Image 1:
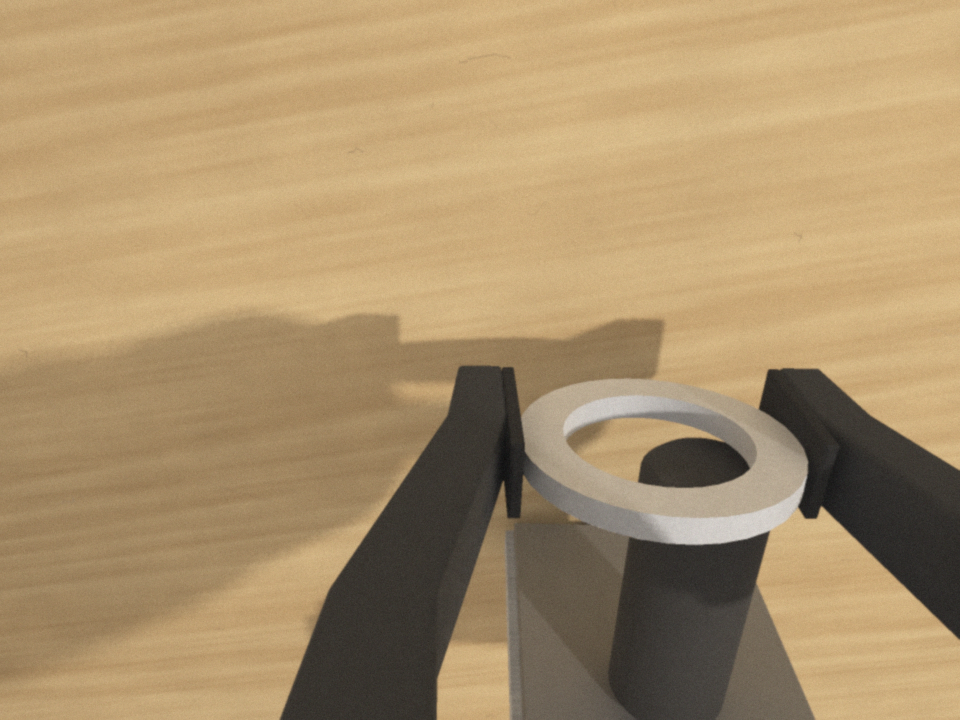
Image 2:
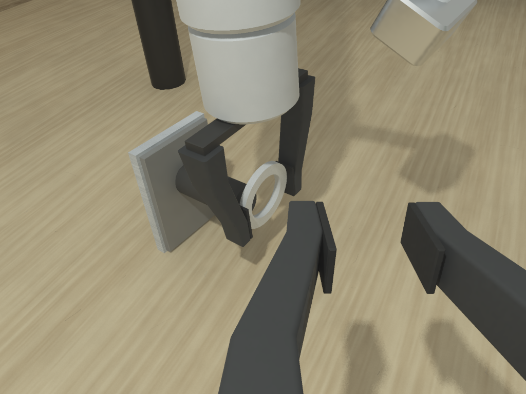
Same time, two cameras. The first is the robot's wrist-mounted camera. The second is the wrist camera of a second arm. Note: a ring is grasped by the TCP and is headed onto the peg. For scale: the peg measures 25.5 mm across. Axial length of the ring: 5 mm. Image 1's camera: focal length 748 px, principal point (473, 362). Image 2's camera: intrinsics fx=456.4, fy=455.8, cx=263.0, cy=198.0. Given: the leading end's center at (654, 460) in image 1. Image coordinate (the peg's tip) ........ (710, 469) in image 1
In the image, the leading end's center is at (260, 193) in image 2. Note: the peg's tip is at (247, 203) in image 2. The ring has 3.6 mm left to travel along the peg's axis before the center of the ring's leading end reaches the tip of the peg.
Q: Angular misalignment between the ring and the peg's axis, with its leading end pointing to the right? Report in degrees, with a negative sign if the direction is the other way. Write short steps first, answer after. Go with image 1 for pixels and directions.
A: Leading end at (654, 460)
10 mm back along its center line: (660, 411)
If it were straight, that would be at (662, 414)
The difference has a component of 2.0 px to the left
At about 5.84 px/mm, that's 2.0 / 5.84 = 0.3 mm
Its tail end leans asin(0.3 / 10) = 2° that way, so its leading end points to the right
Answer: 2
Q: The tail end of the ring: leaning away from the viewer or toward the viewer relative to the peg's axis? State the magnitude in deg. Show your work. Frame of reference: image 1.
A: Leading end at (654, 460)
10 mm back along its center line: (660, 411)
If it were straight, that would be at (662, 414)
The difference has a component of 2.4 px away from the viewer
At about 2.9 px/mm, that's 2.4 / 2.9 = 0.8 mm
Its tail end leans asin(0.8 / 10) = 5° that way, so its leading end points toward the viewer
Answer: away, 5°
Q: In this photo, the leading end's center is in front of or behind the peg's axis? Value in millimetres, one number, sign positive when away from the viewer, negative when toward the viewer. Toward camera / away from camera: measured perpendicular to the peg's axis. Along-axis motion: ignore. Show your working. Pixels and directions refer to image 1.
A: Image 1: leading end at (654, 460), peg at (710, 469)
Image 2: leading end at (260, 193), peg at (247, 203)
Let g be the gap along the axis, d the offset away from image 1's camera, and s the offset to the right in image 1
s ≈ -10.0 mm
In image 1 it looks -0.8 mm out along the axis: 0.83 g + 0.56 d + 0.02 s = -0.8
In image 2 it looks -10.3 mm across the axis (down is positive): 0.87 d + 0.49 s = -10.3
Solving: g = 3.5 mm, d = -6.2 mm
Answer: -6.2
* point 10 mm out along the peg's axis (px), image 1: (719, 424)
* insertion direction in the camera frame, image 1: [-0.02, 0.88, 0.47]
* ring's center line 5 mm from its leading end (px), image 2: (266, 196)
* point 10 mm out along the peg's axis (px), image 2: (258, 208)
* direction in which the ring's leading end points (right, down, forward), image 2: [-0.80, -0.40, 0.45]
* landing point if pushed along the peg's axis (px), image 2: (256, 192)
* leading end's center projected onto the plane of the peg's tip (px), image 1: (651, 476)
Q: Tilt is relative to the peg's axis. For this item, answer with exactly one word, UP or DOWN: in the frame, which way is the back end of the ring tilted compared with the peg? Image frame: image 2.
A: DOWN
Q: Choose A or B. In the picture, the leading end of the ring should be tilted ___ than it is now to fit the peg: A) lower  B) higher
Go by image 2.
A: A
